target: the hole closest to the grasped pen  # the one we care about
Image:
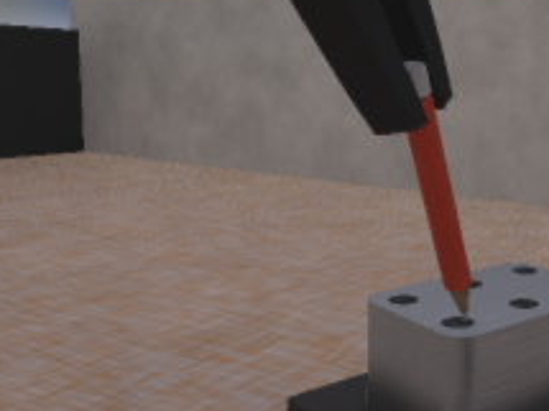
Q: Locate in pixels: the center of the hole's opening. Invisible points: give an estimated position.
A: (457, 322)
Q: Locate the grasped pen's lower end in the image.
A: (466, 319)
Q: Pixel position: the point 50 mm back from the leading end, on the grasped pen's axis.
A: (441, 213)
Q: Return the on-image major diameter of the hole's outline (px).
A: 34 px
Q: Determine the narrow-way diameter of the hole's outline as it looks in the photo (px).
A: 12 px
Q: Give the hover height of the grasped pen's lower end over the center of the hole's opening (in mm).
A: 2.8 mm
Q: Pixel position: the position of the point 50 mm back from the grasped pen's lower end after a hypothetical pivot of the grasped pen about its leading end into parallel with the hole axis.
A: (469, 194)
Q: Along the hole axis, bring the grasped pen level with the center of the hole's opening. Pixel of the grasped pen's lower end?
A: (466, 326)
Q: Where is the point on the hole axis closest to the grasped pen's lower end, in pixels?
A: (458, 315)
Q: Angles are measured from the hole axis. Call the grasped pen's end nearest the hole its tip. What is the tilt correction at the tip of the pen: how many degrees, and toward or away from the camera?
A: 21° toward the camera
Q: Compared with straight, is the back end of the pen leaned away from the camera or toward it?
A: Toward the camera
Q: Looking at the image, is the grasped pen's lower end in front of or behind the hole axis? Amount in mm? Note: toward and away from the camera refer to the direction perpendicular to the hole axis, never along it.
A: Unclear from this view: probably between 13.0 mm in front and 1.0 mm in front. A closer look or another angle would help.
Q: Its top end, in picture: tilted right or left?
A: left
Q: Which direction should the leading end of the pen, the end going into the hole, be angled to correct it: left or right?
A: left
